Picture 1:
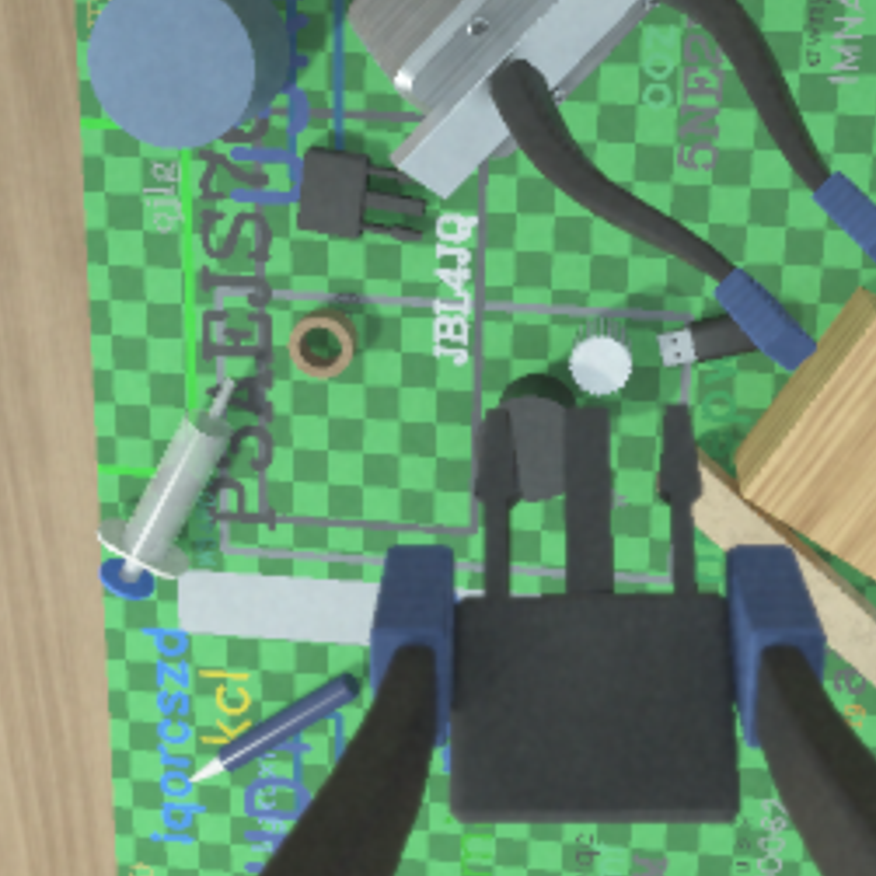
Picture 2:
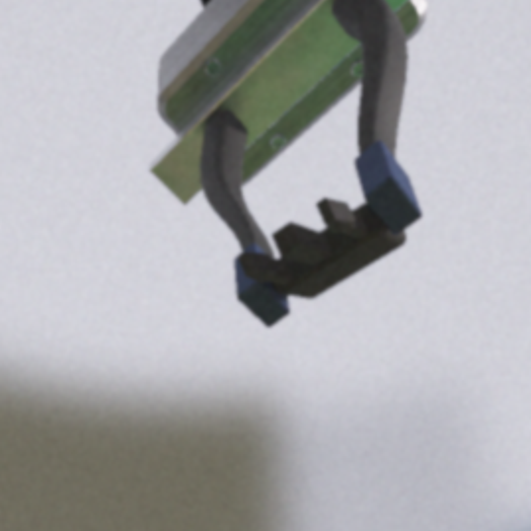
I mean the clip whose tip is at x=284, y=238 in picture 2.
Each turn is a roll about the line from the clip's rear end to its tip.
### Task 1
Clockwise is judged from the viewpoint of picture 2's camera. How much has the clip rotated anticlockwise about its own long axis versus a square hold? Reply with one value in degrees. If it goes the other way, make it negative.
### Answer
-6
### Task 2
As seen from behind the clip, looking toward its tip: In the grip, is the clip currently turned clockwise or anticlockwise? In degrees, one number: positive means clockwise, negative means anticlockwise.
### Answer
-6
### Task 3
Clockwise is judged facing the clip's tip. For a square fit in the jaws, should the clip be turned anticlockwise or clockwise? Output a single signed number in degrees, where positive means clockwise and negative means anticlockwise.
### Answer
-6
